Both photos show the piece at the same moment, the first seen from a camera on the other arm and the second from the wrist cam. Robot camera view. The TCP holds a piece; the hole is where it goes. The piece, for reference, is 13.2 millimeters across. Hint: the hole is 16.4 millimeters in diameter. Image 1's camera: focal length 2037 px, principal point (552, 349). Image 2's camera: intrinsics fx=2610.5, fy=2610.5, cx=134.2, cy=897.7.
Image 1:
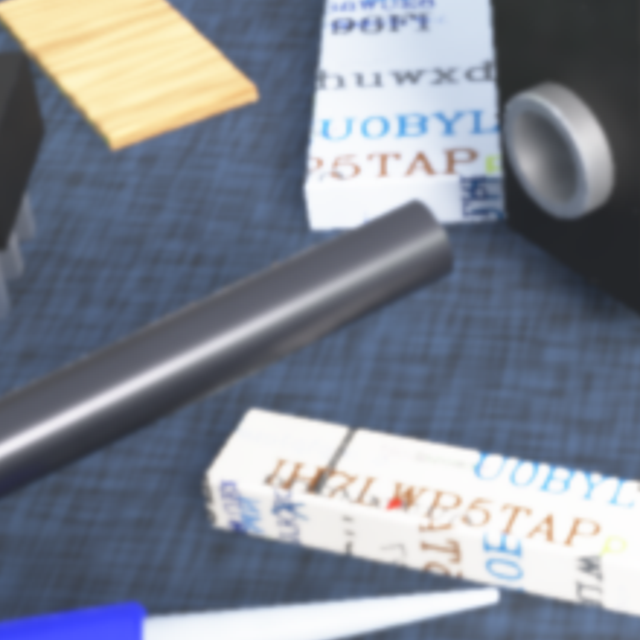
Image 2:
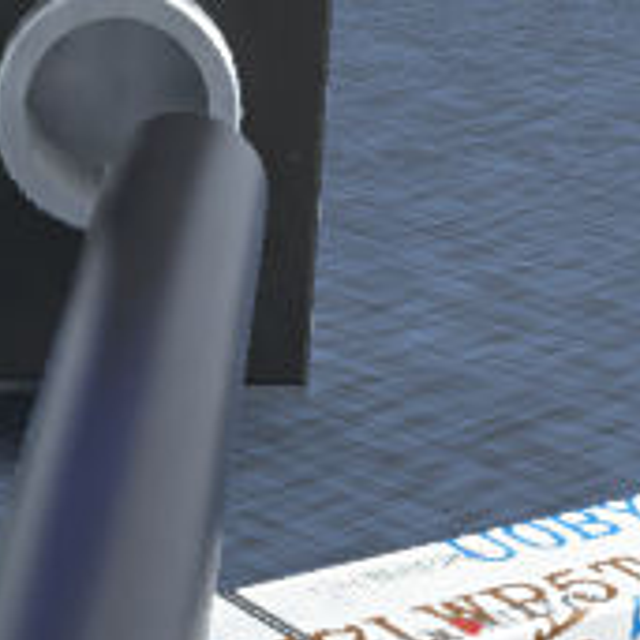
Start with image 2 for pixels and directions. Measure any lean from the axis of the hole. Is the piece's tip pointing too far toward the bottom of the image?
No
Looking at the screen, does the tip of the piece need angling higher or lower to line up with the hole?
Lower
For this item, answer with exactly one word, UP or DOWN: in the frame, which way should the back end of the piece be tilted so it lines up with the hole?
UP
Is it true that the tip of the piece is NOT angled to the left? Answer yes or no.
yes
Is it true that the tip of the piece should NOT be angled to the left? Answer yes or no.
no
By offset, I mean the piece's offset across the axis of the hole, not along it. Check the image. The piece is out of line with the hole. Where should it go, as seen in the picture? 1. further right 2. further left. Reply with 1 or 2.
2
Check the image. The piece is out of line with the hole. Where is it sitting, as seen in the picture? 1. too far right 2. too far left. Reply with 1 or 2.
1
